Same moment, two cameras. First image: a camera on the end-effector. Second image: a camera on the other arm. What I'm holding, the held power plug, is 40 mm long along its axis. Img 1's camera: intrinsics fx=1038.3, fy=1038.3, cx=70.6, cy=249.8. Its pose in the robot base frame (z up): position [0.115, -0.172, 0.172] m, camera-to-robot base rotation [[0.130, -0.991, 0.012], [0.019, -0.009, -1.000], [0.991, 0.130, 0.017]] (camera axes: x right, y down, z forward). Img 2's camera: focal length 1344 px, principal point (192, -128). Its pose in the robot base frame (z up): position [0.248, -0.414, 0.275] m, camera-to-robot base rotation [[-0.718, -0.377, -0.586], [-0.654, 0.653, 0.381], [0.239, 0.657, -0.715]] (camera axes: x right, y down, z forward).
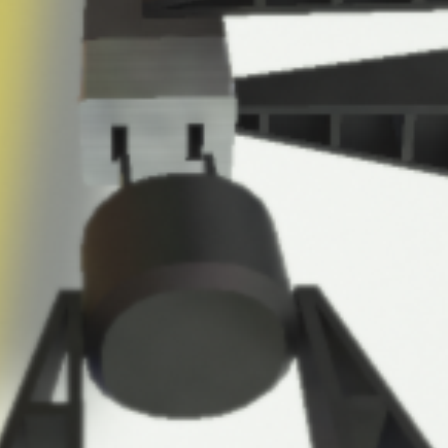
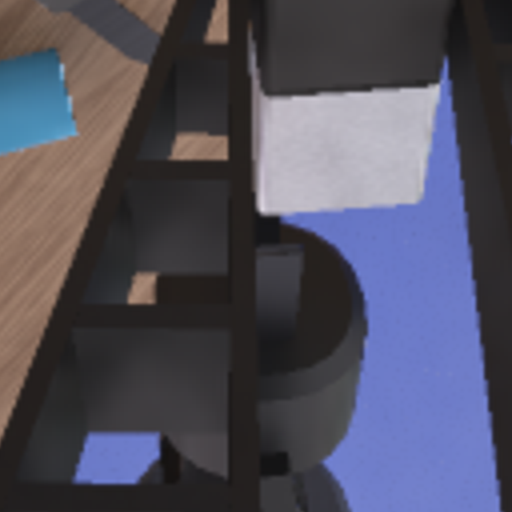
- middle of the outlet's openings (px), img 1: (157, 142)
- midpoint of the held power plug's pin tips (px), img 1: (165, 169)
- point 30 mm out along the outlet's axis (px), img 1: (162, 262)
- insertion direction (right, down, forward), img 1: [0.04, -0.67, 0.74]
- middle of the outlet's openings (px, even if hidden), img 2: (322, 114)
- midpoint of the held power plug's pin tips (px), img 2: (267, 205)
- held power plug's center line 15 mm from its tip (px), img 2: (261, 281)
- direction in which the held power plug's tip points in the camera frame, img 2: [0.02, -0.80, -0.61]
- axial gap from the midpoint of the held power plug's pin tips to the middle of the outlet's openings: 15.3 mm
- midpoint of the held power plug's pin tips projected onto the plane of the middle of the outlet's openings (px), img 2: (270, 123)
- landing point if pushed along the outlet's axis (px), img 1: (162, 112)
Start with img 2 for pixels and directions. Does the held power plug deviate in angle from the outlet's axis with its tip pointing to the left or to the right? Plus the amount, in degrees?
1° right
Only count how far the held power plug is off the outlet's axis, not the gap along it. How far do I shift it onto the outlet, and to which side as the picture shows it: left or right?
5.8 mm to the right
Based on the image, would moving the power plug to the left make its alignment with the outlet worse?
Yes
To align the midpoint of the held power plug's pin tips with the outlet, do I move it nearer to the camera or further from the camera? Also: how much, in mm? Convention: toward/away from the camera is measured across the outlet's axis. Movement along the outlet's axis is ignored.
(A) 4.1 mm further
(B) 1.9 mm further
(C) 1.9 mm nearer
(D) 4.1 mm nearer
B
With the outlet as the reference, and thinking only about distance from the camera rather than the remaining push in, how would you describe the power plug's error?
Closer to the camera than the target
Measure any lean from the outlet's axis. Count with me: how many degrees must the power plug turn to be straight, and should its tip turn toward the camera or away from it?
3 degrees, toward the camera.
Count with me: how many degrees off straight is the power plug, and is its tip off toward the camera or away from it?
3 degrees, away from the camera.
